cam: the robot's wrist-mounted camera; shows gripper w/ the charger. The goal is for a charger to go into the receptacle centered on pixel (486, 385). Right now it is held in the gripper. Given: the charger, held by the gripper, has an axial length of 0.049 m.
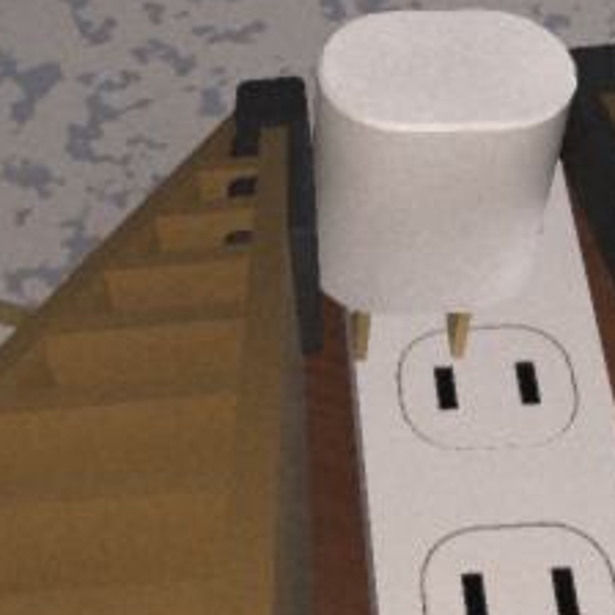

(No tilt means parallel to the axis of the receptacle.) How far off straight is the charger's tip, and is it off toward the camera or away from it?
3°, toward the camera
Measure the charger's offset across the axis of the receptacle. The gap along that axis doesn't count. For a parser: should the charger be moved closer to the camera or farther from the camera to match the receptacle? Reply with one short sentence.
It should be moved farther from the camera.
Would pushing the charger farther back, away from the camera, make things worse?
No
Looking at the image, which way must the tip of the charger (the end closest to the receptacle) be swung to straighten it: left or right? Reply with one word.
right
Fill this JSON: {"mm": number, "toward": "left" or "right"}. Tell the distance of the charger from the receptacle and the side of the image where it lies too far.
{"mm": 12.0, "toward": "left"}
